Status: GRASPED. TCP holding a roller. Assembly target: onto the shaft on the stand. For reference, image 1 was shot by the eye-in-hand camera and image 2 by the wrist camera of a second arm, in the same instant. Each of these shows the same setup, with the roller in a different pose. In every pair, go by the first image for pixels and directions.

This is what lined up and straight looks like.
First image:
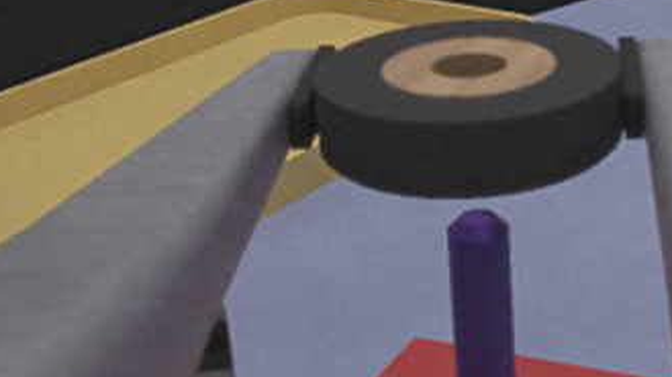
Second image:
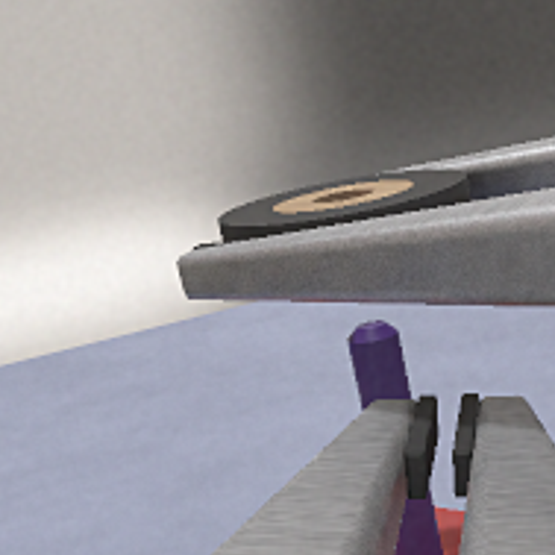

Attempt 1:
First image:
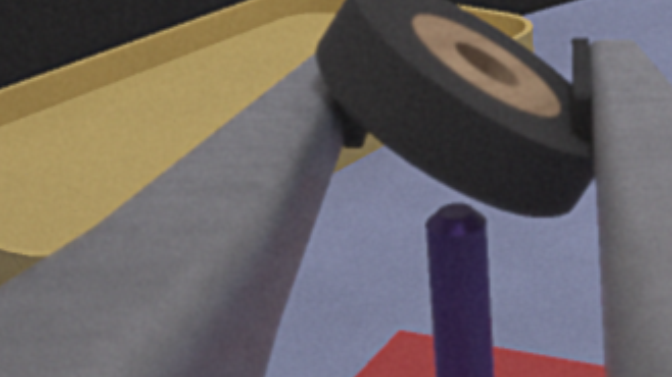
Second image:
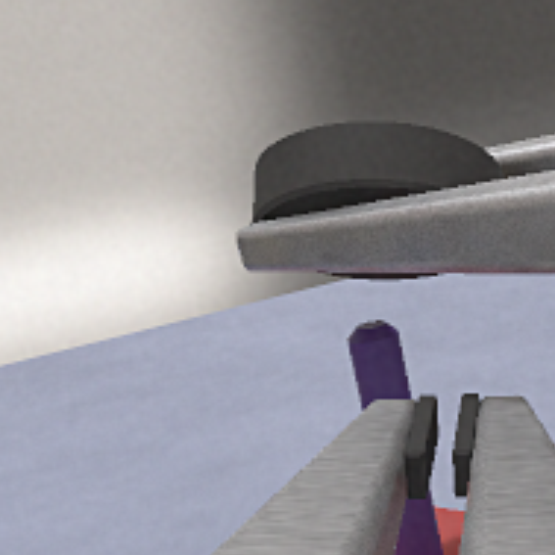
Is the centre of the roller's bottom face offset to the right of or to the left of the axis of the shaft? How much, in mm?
0.6 mm left

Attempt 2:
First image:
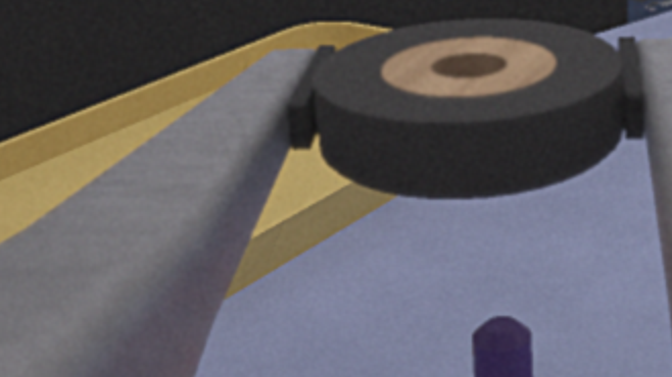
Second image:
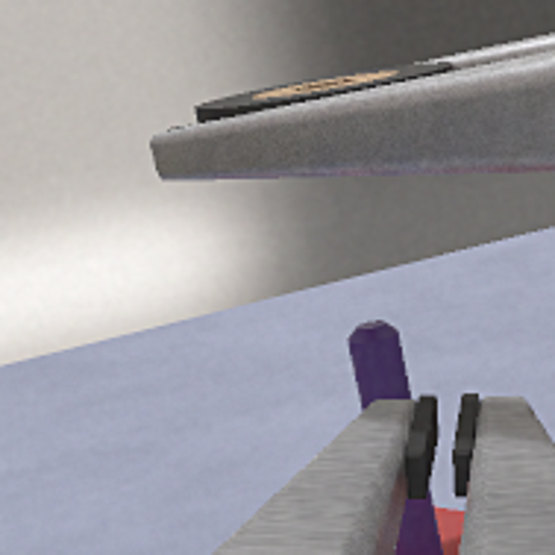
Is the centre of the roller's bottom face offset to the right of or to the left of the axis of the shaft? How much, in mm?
2.4 mm left

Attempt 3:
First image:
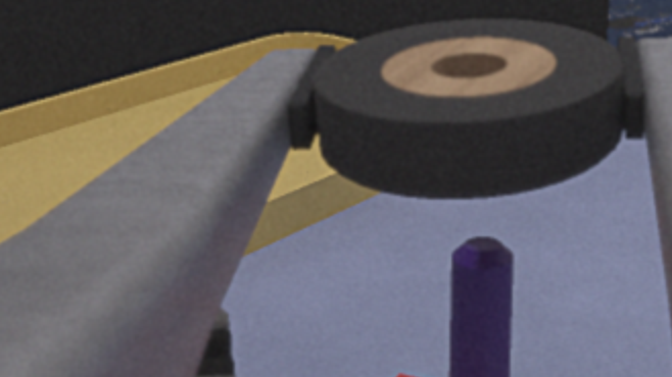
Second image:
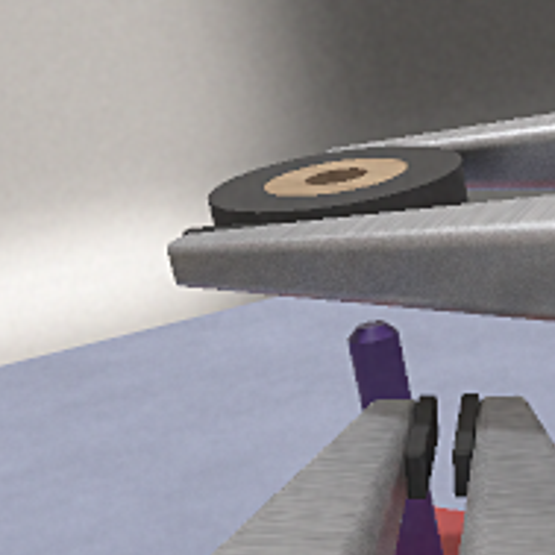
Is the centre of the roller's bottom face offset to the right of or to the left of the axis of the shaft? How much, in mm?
1.6 mm left

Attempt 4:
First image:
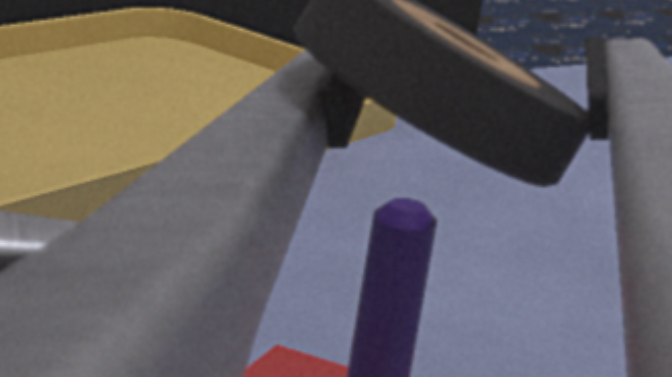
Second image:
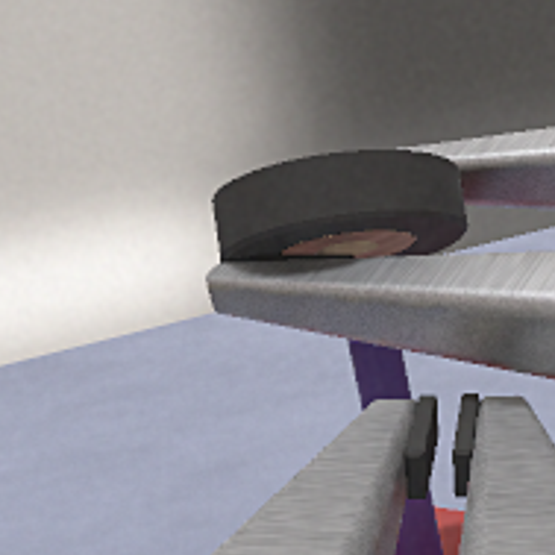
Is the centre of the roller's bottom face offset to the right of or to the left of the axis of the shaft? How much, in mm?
0.2 mm right
